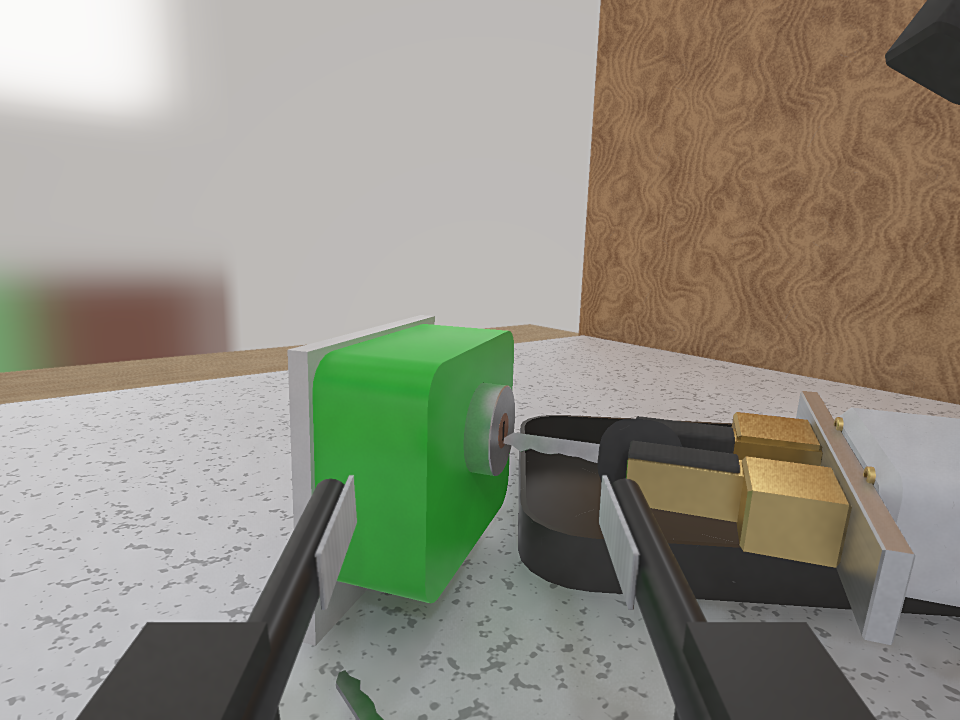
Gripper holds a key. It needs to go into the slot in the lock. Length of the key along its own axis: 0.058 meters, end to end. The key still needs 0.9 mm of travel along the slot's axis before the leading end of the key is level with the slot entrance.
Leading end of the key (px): (504, 440)
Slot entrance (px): (503, 430)
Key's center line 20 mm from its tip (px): (562, 448)
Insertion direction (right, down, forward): [-0.95, -0.09, 0.31]
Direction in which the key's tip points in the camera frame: [-0.95, -0.09, 0.31]
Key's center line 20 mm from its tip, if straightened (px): (562, 448)
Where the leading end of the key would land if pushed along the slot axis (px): (501, 440)
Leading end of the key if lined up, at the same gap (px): (505, 431)
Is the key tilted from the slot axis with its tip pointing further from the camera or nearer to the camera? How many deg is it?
0°
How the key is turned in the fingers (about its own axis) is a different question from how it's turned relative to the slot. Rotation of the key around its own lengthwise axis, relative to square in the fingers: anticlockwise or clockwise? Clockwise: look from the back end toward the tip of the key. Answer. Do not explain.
Clockwise
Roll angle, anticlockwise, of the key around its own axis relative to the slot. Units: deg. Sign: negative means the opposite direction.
-21
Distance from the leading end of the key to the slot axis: 3.4 mm
